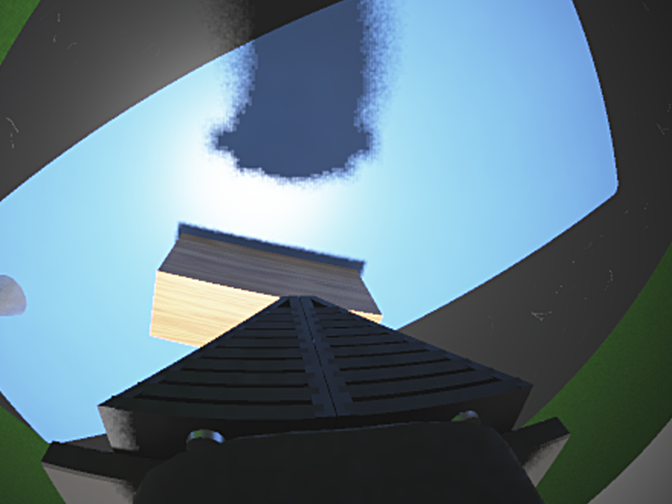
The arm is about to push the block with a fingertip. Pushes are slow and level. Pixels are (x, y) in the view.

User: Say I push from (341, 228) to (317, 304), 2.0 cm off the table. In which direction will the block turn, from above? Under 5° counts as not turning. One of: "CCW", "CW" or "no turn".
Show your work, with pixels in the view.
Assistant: In the view, it goes mostly down.
The center of mass is at (264, 301). Projected to the push's height, it's at (264, 291).
The push's line passes right of the center of mass.
Pushing down, right of the center of mass, turns it clockwise.
Answer: CW
